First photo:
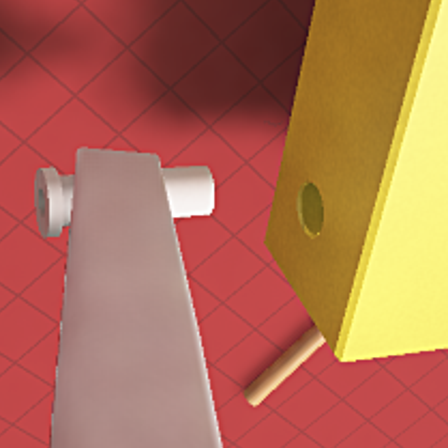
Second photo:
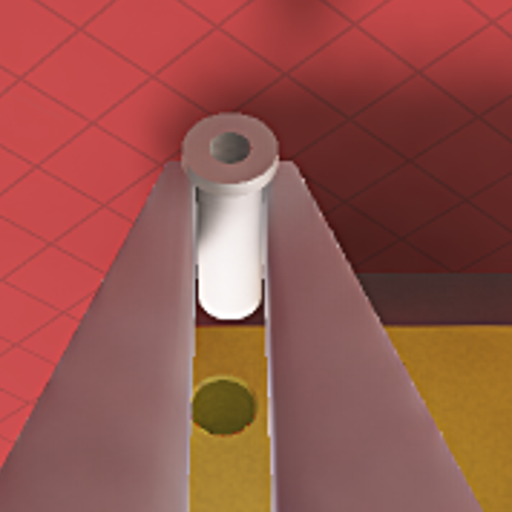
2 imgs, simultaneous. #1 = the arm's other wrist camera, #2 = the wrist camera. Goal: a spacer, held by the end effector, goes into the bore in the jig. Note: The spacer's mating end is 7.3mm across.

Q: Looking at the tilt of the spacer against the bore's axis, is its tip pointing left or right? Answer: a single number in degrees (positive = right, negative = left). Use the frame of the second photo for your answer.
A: 0
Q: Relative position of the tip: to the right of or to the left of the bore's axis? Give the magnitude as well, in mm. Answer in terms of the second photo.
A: 0.9 mm right
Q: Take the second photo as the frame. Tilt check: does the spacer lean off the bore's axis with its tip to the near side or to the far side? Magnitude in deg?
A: 0°
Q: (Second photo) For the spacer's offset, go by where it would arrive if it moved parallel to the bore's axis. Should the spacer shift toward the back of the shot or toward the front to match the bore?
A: Toward the front
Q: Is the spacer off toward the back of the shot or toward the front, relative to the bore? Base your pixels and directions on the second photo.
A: Toward the back
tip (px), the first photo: (205, 189)
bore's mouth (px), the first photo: (309, 208)
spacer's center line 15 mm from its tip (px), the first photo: (109, 197)
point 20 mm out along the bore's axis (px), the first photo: (183, 219)
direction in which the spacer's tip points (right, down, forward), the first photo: [0.96, -0.05, 0.28]
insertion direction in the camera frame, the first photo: [0.96, -0.05, 0.28]
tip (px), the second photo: (230, 293)
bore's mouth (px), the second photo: (223, 405)
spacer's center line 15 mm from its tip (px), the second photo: (230, 210)
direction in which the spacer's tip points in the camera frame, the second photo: [0.00, 0.70, 0.71]
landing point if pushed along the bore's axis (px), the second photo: (230, 365)
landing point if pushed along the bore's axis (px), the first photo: (295, 182)
